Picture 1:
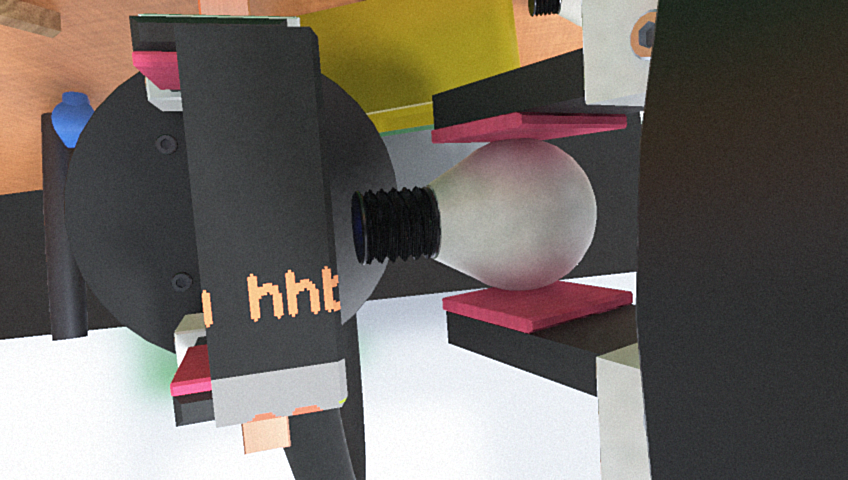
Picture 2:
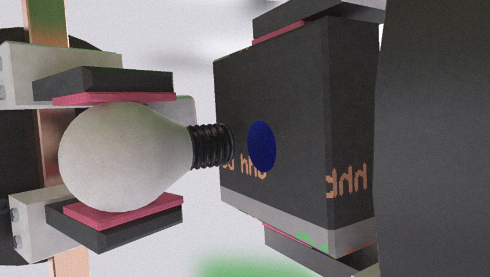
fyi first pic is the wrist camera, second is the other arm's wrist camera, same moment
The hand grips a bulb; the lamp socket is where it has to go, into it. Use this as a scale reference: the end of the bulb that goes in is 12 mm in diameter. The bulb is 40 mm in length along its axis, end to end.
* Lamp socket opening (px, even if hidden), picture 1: [321, 229]
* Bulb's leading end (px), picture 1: [356, 228]
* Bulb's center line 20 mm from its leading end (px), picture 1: [477, 217]
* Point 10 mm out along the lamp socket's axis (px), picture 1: [378, 224]
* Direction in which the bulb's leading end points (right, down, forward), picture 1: [-0.96, 0.09, -0.26]
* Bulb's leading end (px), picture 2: [225, 143]
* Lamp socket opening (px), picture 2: [260, 146]
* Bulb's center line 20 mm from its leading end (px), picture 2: [152, 152]
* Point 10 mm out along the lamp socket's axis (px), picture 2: [226, 150]
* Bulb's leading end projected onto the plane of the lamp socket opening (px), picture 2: [240, 142]
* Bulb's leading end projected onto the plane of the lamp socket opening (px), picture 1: [325, 231]

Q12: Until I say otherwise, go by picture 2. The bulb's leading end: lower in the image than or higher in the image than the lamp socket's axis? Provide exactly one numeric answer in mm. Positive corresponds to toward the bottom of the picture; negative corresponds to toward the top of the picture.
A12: -1.8

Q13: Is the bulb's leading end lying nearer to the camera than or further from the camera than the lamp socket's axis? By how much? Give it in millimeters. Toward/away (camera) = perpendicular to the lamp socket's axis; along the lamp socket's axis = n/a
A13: Further, 10.4 mm

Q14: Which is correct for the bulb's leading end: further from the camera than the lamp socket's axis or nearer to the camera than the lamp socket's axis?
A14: Further

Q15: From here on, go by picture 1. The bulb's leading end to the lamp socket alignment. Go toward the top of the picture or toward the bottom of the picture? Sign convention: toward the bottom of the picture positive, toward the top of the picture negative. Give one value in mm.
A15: -0.3

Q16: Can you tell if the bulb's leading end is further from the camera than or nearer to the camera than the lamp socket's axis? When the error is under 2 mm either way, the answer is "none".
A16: Nearer

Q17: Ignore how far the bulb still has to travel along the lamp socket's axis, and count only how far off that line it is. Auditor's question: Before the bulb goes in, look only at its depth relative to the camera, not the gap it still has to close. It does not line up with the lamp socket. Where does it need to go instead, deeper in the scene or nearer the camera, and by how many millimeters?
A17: Deeper in the scene, 10.6 mm
